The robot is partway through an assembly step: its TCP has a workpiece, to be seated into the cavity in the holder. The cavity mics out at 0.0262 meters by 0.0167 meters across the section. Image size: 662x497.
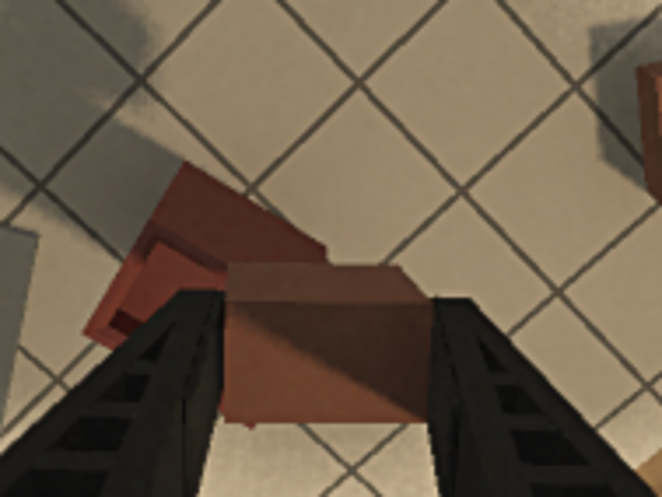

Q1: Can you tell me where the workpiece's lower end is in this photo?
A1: x=312, y=314

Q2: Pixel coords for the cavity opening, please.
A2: x=203, y=328

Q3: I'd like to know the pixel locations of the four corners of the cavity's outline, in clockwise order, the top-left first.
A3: x=156, y=243, x=300, y=328, x=246, y=408, x=105, y=328

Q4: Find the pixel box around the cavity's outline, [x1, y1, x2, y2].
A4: [105, 243, 300, 408]

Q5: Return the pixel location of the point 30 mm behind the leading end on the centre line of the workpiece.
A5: x=328, y=363

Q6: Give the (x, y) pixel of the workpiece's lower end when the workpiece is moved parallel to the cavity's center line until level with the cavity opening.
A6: x=315, y=279

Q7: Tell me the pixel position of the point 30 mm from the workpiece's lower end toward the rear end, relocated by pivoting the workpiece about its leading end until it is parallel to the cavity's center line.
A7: x=307, y=399

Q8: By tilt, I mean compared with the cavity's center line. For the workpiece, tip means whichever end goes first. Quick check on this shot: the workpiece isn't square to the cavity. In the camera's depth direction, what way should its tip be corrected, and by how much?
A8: Toward the camera, 9°

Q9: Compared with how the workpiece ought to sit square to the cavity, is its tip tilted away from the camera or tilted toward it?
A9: Away from the camera

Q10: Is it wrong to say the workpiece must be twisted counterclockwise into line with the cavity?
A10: Yes

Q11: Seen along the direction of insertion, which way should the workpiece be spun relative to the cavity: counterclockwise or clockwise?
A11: It should be spun clockwise.

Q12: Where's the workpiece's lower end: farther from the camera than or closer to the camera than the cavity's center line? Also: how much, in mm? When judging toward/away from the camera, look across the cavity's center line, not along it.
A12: closer, 11.9 mm

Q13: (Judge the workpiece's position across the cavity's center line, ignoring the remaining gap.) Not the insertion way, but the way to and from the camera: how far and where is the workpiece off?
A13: 11.9 mm too close to the camera

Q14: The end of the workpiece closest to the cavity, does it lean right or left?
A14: It leans left.

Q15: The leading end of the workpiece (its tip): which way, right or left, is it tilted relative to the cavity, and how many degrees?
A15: Left, 3°
